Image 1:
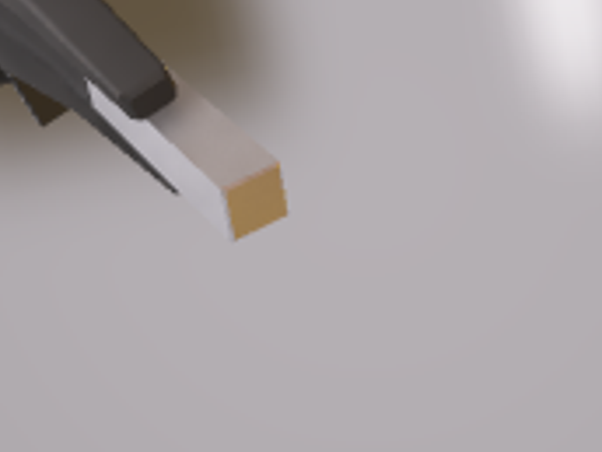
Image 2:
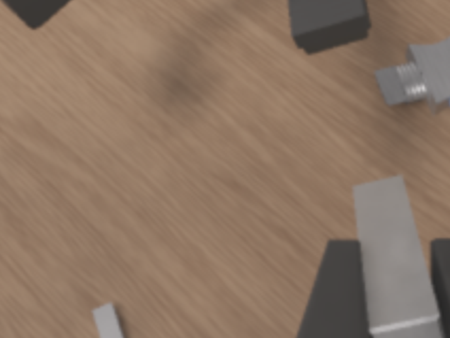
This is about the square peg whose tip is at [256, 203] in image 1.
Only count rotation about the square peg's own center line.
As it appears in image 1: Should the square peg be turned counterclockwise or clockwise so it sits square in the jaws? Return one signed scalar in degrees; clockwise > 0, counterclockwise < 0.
-14
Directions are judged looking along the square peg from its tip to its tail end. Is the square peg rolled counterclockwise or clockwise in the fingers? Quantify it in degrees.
14 degrees clockwise
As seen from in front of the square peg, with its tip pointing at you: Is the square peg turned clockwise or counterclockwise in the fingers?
Clockwise
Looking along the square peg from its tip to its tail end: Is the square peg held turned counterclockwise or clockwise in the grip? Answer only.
Clockwise
